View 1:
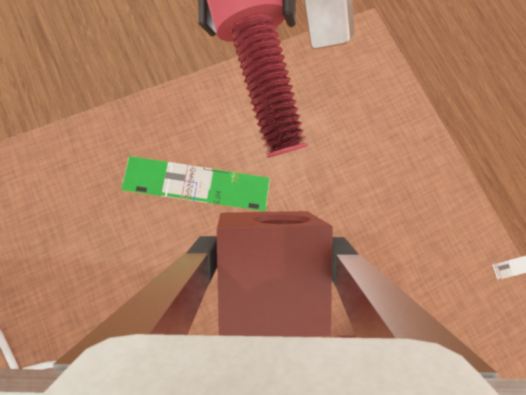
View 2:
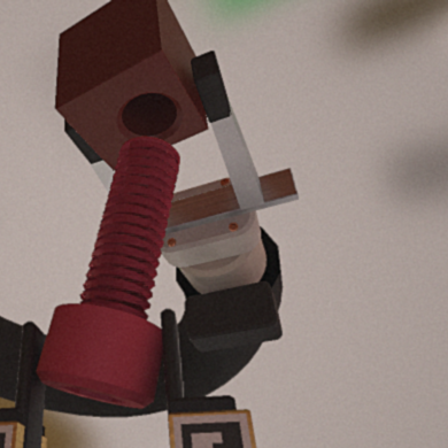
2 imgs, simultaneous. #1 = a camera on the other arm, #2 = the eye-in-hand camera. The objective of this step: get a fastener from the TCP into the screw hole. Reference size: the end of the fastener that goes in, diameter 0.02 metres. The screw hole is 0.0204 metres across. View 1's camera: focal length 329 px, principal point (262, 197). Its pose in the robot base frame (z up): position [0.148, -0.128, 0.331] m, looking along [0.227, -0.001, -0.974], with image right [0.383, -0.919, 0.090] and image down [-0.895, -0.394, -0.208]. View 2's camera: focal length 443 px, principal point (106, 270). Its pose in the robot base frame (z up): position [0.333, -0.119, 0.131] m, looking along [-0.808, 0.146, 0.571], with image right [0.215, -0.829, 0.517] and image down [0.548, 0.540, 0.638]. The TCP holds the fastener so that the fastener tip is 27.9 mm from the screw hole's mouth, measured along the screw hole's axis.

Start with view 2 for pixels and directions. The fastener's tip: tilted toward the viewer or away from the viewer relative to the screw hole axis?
Toward

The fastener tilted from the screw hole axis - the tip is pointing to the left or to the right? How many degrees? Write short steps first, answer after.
Tip at (150, 155)
50 mm back along its center line: (114, 303)
If it were straight, that would be at (161, 300)
The difference has a component of 48.3 px to the left
At about 3.72 px/mm, that's 48.3 / 3.72 = 13.0 mm
Its rear end leans asin(13.0 / 50) = 15° that way, so its tip points to the right
=> Right, 15 degrees

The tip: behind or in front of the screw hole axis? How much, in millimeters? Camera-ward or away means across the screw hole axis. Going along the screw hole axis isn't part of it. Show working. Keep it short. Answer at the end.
View 2: tip at (150, 155), screw hole at (149, 119)
View 1: tip at (287, 152), screw hole at (281, 219)
Let g be the gap along the axis, d the offset away from view 2's camera, and s the offset to the right in view 2
s ≈ -0.7 mm
In view 2 it looks 10.7 mm out along the axis: 0.69 g + 0.73 d = 10.7
In view 1 it looks 29.4 mm out along the axis: 0.99 g - 0.15 d - 0.04 s = 29.4
Solving: g = 27.9 mm, d = -11.7 mm
=> In front, 11.7 mm
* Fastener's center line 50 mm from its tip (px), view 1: (255, 38)
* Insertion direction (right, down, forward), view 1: [0.00, 1.00, 0.09]
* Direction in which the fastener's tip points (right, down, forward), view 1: [0.28, 0.96, 0.09]
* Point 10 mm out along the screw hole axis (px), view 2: (151, 139)
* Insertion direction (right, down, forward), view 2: [-0.01, -0.88, 0.47]
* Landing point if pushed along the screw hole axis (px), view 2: (145, 94)
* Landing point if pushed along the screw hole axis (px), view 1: (287, 215)
